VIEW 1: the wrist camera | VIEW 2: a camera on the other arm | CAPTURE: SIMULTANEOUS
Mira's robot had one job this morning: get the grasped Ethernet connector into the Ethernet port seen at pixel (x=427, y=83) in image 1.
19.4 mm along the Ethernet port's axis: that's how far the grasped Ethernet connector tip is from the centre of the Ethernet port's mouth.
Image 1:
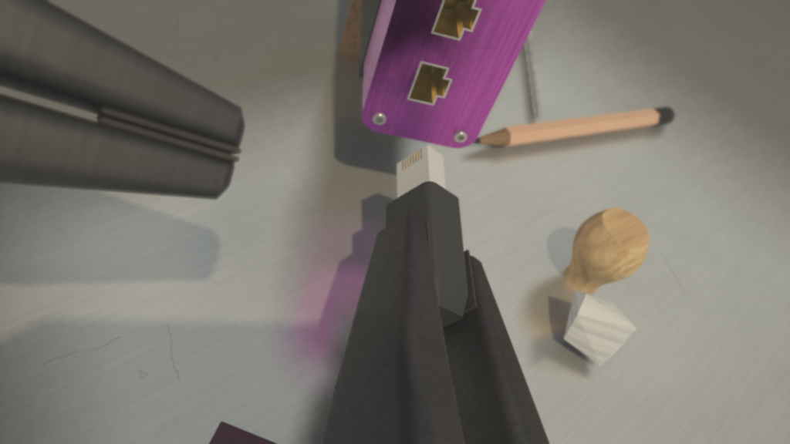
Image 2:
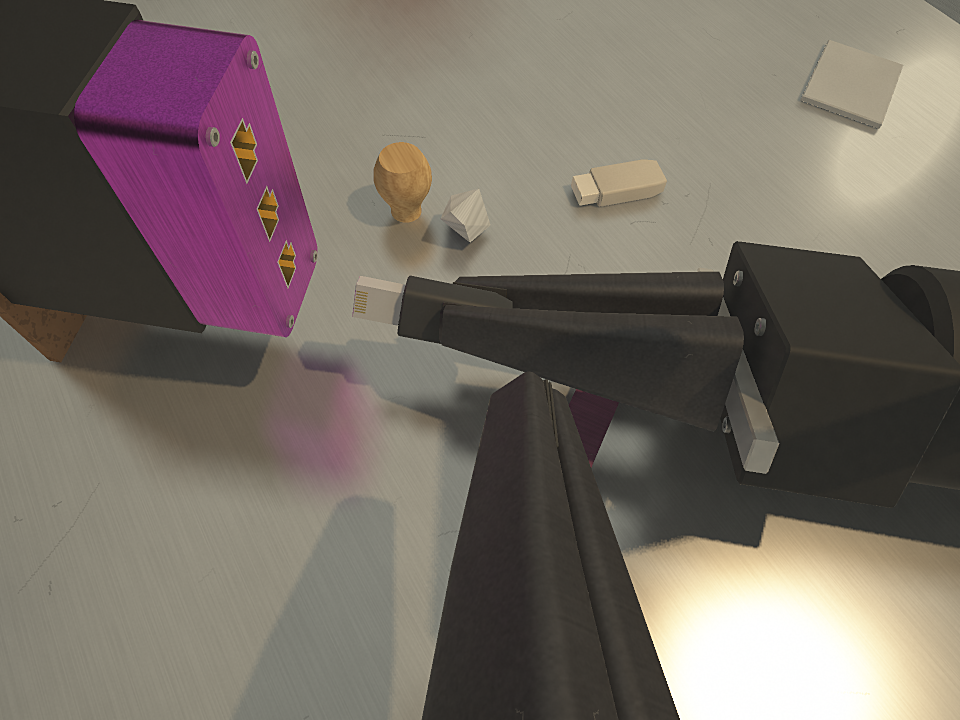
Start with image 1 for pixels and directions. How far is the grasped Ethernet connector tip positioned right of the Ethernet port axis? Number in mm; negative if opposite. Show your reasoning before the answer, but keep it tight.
Leading end at (419, 159), Ethernet port at (427, 83)
Gap along the axis ≈ 19.4 mm
Pushed straight in, it lands at (416, 116)
Its miss has a component of 13.2 px left
Scale that way ≈ 3.37 px/mm
Offset = 13.2 / 3.37 = 3.9 mm
Final answer: -3.9
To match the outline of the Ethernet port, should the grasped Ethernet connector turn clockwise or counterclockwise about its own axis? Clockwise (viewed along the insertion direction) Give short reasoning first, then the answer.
Across its leading end, its midline runs from (404, 168) to (435, 149)
Matched to the Ethernet port, that would run from (413, 171) to (426, 145)
So it's rolled about 30° clockwise
Final answer: Counterclockwise
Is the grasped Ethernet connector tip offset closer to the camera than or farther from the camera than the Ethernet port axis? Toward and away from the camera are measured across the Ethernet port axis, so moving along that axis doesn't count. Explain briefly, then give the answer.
Image 1: leading end at (419, 159), Ethernet port at (427, 83)
Image 2: leading end at (355, 296), Ethernet port at (287, 265)
Let g be the gap along the axis, d the offset away from image 1's camera, and s the offset to the right in image 1
s ≈ -3.9 mm
In image 1 it looks 20.4 mm out along the axis: 0.57 g + 0.82 d + 0.02 s = 20.4
In image 2 it looks 21.8 mm out along the axis: 0.94 g + 0.34 d + 0.08 s = 21.8
Solving: g = 19.4 mm, d = 11.5 mm
Final answer: Farther
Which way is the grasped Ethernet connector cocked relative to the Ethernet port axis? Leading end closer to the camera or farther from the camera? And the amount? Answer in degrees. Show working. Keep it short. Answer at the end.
Leading end at (419, 159)
10 mm back along its center line: (421, 187)
If it were straight, that would be at (421, 183)
The difference has a component of 3.8 px farther from the camera
At about 2.65 px/mm, that's 3.8 / 2.65 = 1.4 mm
Its back end leans asin(1.4 / 10) = 8° that way, so its leading end points closer to the camera
Final answer: Closer, 8 deg
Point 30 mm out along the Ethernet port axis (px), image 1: (433, 151)
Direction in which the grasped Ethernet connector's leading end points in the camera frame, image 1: [-0.02, -0.83, 0.56]
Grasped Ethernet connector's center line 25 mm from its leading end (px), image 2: (433, 311)
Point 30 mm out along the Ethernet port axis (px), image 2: (384, 279)
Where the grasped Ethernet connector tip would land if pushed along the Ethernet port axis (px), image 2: (296, 287)
